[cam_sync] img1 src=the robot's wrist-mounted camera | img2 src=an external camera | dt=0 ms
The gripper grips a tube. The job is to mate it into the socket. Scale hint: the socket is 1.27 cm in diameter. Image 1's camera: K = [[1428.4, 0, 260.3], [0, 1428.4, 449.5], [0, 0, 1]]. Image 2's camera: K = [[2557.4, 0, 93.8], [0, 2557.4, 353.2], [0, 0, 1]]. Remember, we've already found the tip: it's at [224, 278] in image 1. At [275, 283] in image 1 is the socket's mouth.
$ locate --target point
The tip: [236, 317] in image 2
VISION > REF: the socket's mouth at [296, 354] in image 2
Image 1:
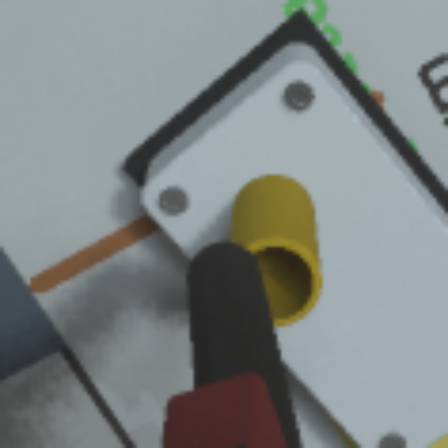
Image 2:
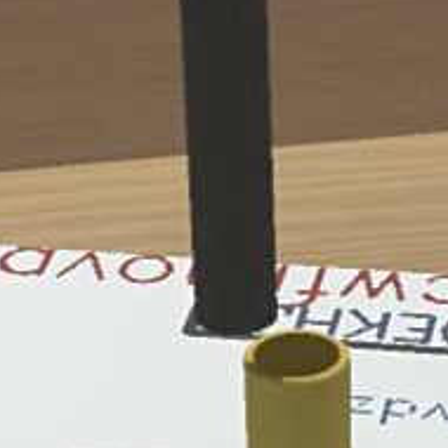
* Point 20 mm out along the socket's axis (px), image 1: [276, 330]
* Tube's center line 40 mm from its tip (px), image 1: [237, 365]
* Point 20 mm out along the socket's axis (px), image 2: [293, 232]
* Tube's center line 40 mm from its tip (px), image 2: [225, 48]
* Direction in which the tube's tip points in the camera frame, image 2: [0.06, 0.90, 0.43]
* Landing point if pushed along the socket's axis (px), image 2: [238, 368]
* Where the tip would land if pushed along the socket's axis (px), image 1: [225, 259]
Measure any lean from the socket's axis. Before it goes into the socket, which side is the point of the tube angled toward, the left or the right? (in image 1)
It's angled toward the left.
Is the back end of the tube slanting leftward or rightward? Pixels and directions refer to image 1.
It slants rightward.
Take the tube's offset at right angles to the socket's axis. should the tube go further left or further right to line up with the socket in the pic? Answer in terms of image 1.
further right
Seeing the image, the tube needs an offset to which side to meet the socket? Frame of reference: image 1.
The right
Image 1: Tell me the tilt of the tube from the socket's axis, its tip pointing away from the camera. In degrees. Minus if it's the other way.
3.7
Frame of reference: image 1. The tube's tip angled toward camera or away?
away
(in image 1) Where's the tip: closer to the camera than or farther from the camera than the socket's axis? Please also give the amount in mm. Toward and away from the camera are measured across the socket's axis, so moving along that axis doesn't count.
Closer, 4 mm
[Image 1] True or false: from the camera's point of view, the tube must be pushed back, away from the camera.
True
